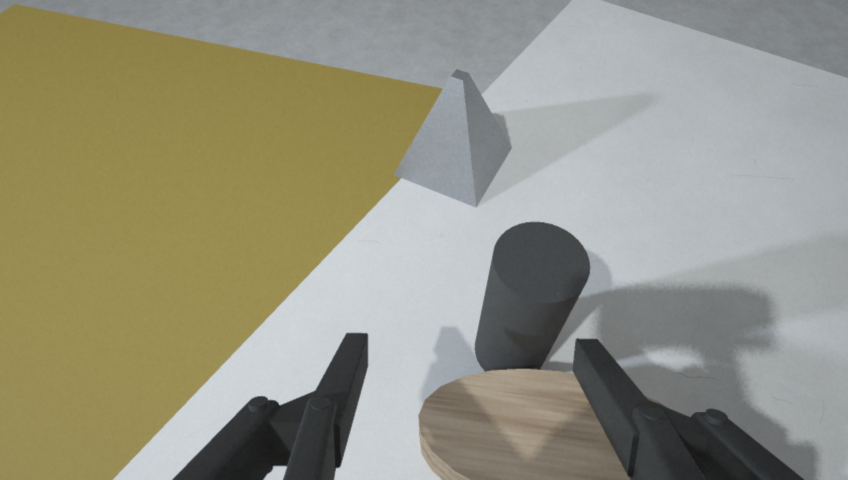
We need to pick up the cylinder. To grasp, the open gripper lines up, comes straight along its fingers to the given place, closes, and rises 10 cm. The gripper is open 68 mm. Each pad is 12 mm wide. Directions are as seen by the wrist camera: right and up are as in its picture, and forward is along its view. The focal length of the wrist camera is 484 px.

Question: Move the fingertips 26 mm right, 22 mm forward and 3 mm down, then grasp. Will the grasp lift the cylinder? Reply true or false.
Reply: false
